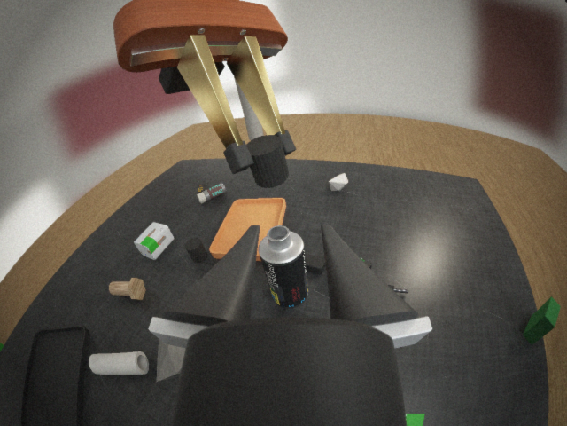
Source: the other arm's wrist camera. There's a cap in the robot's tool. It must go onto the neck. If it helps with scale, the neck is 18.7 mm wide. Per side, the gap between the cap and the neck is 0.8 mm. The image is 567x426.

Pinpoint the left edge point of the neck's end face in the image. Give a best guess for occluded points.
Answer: (266, 234)
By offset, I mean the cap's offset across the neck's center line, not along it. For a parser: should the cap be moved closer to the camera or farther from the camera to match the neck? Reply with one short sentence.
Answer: It should be moved closer to the camera.
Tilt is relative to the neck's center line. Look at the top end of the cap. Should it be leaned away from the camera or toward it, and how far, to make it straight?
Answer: Away from the camera, 10 degrees
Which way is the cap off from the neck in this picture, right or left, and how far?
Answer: Right, 3.2 mm
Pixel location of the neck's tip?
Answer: (278, 232)
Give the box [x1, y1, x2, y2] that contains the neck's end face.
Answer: [266, 225, 289, 240]
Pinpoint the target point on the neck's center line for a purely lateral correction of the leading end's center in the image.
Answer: (267, 179)
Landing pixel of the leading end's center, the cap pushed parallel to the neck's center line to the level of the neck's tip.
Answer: (281, 228)
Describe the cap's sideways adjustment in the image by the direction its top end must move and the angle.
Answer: Right, 5°
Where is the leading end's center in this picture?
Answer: (271, 176)
